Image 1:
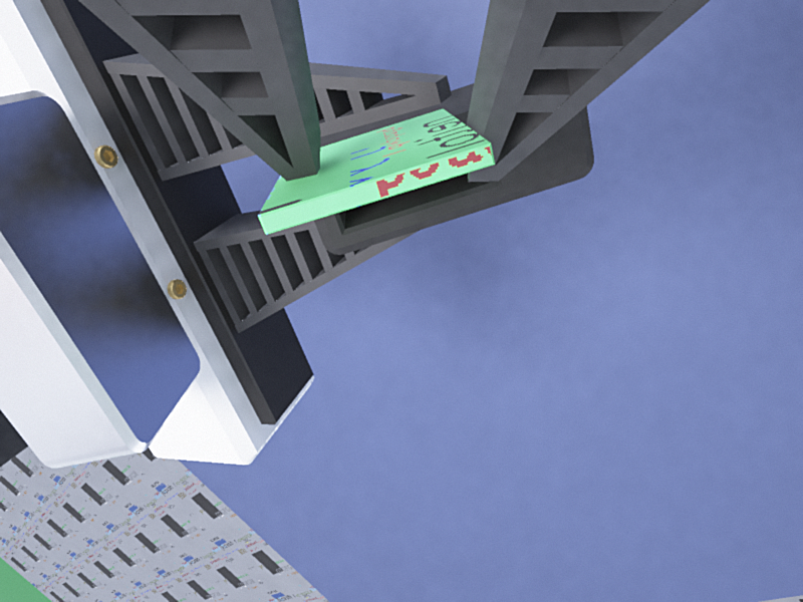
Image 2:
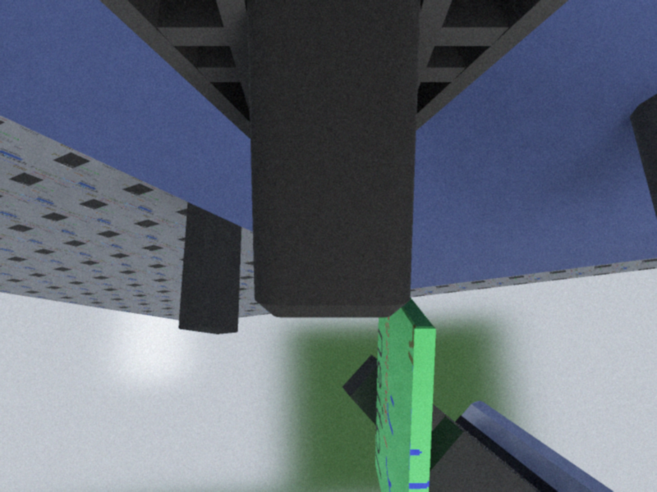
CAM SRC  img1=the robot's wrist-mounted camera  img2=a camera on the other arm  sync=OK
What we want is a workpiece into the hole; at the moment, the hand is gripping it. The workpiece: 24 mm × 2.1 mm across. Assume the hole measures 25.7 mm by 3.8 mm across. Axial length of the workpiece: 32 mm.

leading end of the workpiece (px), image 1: [368, 139]
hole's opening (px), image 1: [416, 195]
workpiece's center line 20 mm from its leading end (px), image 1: [372, 166]
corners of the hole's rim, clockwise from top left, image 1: [337, 209], [491, 159], [496, 181], [344, 230]
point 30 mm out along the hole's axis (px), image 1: [444, 262]
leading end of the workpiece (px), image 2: [401, 294]
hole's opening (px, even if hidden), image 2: [316, 281]
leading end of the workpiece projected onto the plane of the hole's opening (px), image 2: [401, 290]
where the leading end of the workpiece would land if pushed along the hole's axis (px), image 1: [368, 139]
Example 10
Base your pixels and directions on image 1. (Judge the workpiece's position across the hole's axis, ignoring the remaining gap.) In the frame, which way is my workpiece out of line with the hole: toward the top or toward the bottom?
top
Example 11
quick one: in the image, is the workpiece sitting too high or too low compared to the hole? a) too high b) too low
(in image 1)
a
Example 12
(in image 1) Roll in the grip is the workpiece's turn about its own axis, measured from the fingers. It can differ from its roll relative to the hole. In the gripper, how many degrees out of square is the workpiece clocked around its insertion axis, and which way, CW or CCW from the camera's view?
16° CCW
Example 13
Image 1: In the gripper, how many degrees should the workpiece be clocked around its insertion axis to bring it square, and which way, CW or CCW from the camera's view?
16° CW
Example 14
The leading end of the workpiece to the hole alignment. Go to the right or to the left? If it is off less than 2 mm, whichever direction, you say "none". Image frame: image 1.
right
